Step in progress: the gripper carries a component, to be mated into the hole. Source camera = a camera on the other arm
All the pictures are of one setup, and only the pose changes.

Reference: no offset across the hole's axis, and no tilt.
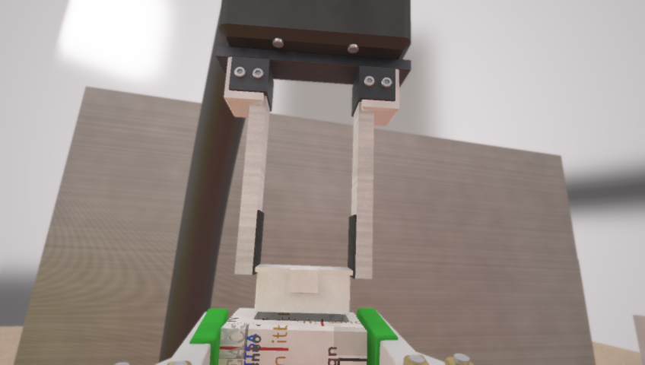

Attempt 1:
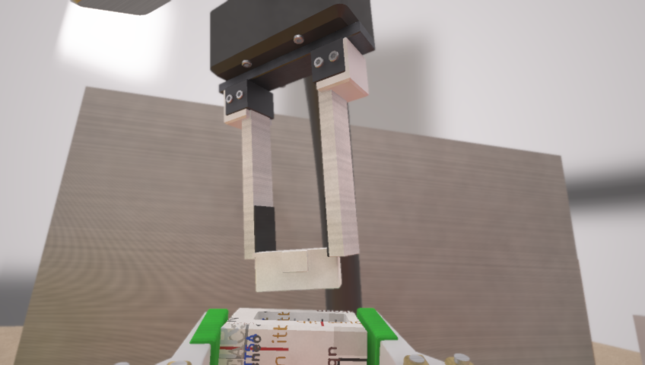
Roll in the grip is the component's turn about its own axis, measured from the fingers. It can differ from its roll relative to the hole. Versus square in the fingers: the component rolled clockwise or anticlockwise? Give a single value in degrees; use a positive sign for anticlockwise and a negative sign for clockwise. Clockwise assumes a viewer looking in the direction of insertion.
+24
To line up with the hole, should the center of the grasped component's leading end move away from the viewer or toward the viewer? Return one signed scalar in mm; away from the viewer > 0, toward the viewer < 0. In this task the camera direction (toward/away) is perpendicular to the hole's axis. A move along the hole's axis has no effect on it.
-13.0
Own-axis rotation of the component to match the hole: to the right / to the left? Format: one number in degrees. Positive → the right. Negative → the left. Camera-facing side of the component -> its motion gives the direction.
+11
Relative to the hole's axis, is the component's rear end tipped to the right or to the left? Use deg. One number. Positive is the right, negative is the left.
-6
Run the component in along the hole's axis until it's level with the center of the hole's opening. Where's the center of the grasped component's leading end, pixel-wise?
(298, 309)

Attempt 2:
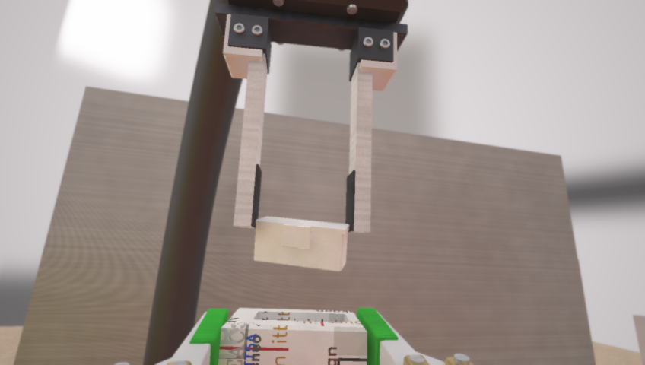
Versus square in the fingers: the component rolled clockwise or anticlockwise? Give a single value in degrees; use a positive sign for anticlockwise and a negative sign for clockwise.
-18
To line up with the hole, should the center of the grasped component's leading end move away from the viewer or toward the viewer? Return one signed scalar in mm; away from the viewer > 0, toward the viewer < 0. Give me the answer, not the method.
-1.5
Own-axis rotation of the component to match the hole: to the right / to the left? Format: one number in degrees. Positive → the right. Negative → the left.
+16
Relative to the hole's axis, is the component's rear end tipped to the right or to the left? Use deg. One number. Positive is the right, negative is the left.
0
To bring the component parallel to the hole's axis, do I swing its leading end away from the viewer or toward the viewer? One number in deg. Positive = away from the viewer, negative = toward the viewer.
-12
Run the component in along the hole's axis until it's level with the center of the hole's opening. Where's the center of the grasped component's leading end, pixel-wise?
(297, 315)

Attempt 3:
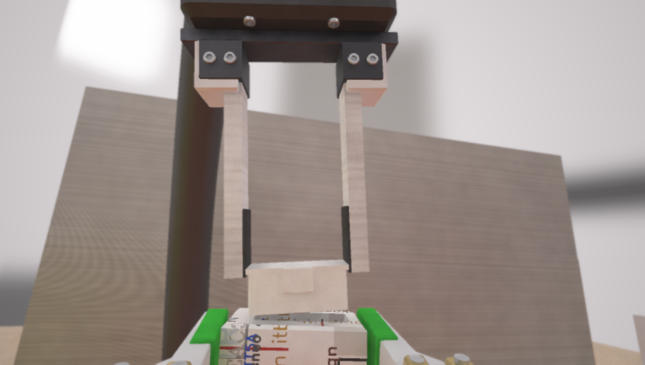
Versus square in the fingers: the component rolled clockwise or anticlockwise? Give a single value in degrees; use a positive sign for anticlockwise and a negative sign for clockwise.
0
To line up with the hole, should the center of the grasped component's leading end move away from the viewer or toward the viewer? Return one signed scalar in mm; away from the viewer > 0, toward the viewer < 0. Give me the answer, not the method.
+5.9
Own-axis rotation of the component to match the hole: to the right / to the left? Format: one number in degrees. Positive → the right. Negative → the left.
-1
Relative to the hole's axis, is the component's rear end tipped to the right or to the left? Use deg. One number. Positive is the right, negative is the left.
-4
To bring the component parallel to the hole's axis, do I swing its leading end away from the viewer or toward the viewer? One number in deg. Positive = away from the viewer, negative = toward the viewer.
-4
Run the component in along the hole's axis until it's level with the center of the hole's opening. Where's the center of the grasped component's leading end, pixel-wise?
(298, 319)

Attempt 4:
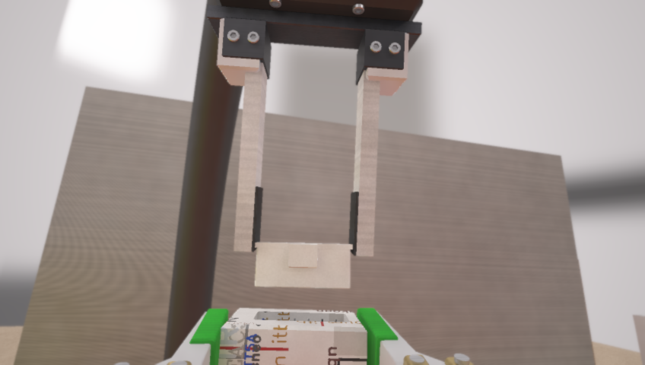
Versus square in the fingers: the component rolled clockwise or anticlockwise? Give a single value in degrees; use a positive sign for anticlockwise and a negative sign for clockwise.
-4
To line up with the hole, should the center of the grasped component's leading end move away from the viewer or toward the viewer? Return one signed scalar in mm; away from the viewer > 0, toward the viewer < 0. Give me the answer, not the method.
+2.9
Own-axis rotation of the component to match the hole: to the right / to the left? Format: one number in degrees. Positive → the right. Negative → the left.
+4
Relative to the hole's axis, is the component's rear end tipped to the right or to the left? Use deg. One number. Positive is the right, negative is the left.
-1
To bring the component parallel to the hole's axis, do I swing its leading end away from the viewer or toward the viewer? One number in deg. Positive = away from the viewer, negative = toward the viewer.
0
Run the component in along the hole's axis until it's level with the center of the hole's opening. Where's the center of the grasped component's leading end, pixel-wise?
(301, 318)

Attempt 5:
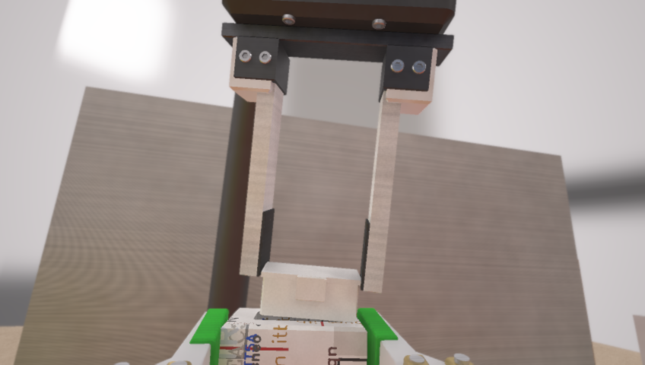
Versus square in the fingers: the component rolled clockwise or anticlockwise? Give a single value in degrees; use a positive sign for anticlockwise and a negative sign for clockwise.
+8
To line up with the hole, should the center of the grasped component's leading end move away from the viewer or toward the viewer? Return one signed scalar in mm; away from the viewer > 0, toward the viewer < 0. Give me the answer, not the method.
+1.4
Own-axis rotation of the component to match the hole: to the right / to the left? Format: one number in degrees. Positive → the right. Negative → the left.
+1
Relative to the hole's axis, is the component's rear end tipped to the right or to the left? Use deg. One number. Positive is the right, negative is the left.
+3
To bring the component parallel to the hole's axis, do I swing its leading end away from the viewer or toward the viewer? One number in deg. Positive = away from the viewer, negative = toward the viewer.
-11
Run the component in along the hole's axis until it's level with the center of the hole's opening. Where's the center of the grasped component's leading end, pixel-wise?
(307, 317)

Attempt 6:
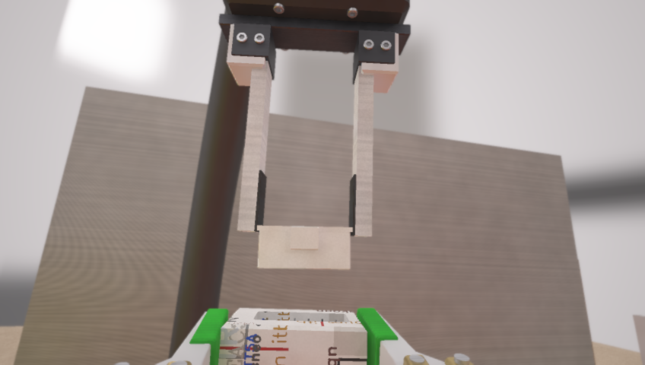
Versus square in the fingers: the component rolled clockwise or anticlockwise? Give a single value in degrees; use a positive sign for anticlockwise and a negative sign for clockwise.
0
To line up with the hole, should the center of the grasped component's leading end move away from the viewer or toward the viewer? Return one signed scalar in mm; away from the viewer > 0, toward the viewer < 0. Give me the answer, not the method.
0.0
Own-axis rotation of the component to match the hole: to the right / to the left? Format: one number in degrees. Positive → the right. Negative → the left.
+2
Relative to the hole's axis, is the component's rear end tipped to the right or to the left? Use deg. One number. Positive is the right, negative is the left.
-1
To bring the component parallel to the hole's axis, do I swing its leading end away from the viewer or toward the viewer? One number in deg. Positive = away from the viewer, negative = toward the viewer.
-2
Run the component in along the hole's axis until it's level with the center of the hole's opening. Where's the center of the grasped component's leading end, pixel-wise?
(301, 316)

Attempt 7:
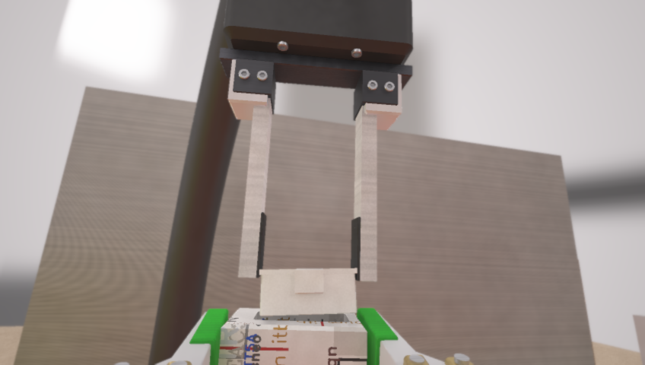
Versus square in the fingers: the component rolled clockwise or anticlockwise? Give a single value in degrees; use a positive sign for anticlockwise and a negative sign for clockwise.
0
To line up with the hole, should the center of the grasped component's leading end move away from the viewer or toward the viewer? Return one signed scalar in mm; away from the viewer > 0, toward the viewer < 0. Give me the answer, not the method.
+3.3
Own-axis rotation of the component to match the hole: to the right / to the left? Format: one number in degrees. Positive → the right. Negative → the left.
-2
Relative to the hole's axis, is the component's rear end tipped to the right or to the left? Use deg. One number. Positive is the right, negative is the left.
-3
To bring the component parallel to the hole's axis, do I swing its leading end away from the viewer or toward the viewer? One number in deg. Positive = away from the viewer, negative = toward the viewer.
+9
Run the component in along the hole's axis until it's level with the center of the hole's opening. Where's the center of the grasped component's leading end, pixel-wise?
(308, 318)
